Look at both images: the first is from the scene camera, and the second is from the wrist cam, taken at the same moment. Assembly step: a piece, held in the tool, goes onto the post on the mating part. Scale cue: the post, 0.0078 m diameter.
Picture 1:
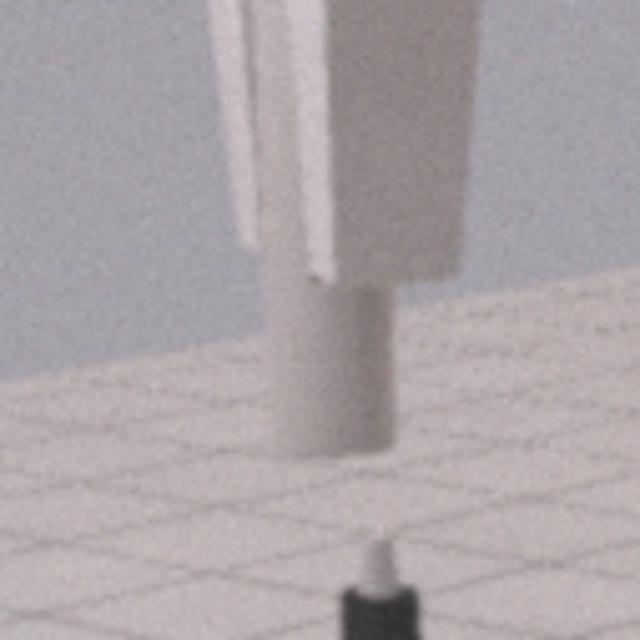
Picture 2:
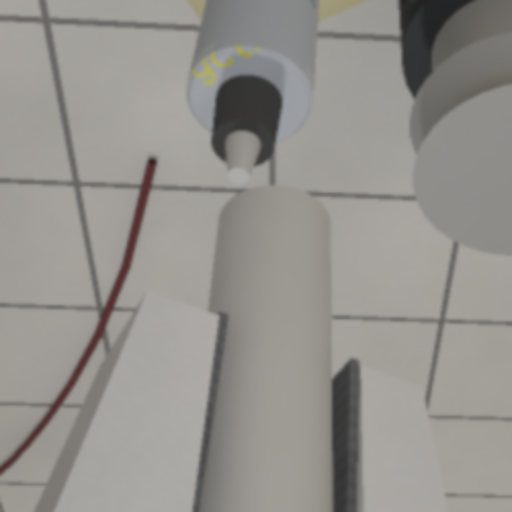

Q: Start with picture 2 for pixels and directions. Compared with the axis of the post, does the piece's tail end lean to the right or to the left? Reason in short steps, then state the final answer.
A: Leading end at x=275, y=223
20 mm back along its center line: x=265, y=396
If it were straight, that would be at x=258, y=394
The difference has a component of 7.2 px to the right
At about 11.94 px/mm, that's 7.2 / 11.94 = 0.6 mm
Its tail end leans asin(0.6 / 20) = 2° that way, so its leading end points to the left
=> right
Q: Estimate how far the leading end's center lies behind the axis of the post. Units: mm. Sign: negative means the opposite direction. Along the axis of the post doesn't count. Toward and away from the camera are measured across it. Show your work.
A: Picture 2: leading end at x=275, y=223, post at x=238, y=175
Picture 1: leading end at x=335, y=448, post at x=378, y=535
Let g be the gap along the axis, d the offset away from picture 2's camera, and s the offset to the right in picture 2
s ≈ 4.3 mm
In picture 2 it looks 4.2 mm out along the axis: 0.69 g + 0.73 d - 0.02 s = 4.2
In picture 1 it looks 7.8 mm out along the axis: 0.98 g + 0.13 d + 0.16 s = 7.8
Solving: g = 7.4 mm, d = -1.1 mm
=> -1.1
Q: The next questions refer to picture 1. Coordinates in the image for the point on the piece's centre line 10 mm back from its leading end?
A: x=330, y=336
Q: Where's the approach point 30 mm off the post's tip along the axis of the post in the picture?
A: x=369, y=195
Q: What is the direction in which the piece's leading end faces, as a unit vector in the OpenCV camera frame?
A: [0.04, 0.97, 0.25]
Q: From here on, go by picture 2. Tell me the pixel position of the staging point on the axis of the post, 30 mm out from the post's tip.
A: x=202, y=424
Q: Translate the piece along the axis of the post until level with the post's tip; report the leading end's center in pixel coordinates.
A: x=279, y=172
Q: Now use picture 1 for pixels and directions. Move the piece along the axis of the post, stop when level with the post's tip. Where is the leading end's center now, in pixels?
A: x=337, y=530
